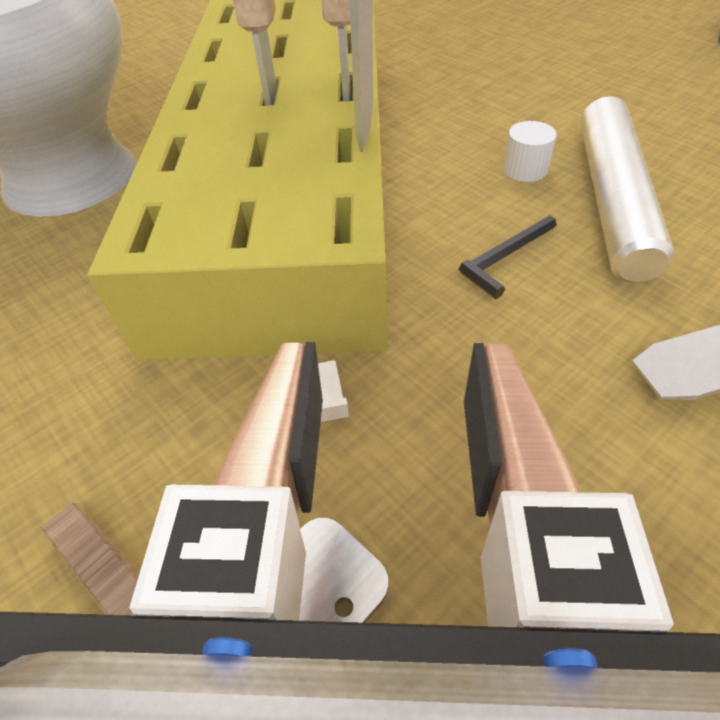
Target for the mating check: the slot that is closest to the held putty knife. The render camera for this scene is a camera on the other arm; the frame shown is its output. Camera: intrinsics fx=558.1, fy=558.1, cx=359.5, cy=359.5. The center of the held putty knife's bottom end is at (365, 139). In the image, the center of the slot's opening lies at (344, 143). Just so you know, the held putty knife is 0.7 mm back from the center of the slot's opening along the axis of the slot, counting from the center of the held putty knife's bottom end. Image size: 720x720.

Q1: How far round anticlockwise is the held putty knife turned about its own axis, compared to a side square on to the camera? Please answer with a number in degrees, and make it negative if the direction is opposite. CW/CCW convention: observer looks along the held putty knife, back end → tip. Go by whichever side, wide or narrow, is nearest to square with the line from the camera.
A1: -12
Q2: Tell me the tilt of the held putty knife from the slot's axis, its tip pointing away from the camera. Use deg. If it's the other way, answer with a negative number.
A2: 5
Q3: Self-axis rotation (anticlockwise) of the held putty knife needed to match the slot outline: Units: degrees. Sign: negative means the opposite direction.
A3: 11
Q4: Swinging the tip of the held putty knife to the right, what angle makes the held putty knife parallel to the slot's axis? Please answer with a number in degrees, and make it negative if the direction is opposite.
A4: 1
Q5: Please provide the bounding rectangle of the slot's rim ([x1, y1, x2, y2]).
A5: [337, 125, 351, 161]
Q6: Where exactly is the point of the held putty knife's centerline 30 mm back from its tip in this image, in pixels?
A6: (362, 37)
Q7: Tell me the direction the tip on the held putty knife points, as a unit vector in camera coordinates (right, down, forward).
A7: [0.03, 0.56, 0.83]
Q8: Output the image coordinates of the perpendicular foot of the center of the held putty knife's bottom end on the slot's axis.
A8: (344, 140)
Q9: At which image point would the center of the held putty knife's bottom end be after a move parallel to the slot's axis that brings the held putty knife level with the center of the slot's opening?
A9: (365, 141)
